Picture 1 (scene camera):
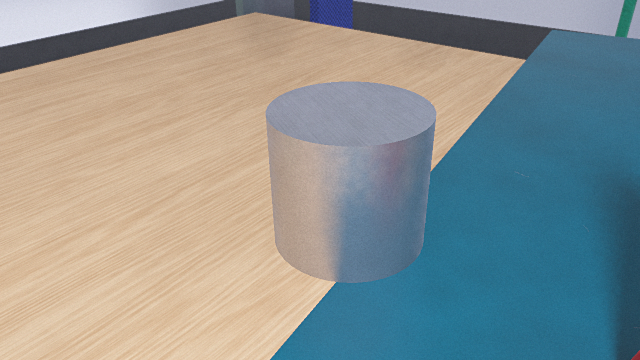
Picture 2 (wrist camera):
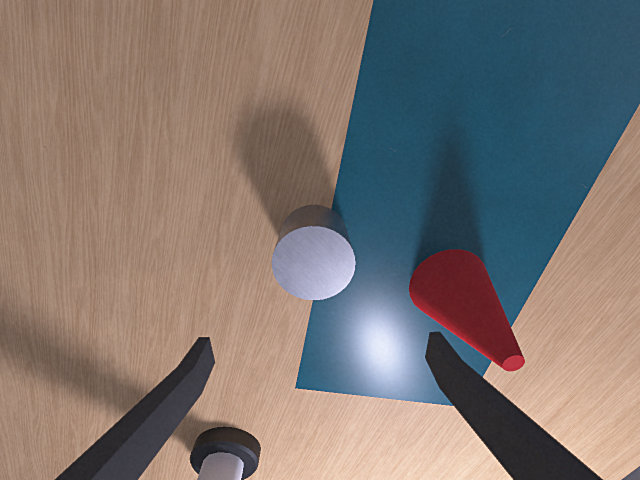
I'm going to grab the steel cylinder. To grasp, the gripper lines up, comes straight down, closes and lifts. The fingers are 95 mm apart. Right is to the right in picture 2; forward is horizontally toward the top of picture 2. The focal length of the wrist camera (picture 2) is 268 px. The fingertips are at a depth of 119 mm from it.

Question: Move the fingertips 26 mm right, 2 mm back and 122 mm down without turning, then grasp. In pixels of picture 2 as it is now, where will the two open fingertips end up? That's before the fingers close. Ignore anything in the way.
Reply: [293, 243] and [402, 241]

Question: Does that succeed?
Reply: No.

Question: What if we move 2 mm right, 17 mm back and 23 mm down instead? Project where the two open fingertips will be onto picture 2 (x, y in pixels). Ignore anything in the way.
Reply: [236, 340] and [410, 336]

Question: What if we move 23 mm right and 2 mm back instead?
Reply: [265, 352] and [477, 347]

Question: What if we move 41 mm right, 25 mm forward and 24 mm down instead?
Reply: [305, 273] and [498, 269]

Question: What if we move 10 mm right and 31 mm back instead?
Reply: [243, 397] and [437, 393]

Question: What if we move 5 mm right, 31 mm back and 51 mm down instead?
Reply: [255, 325] and [398, 322]

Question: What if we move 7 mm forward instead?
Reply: [210, 338] and [429, 333]

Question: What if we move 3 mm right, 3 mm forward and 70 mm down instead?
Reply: [252, 266] and [392, 263]

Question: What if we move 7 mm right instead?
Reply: [227, 349] and [442, 345]
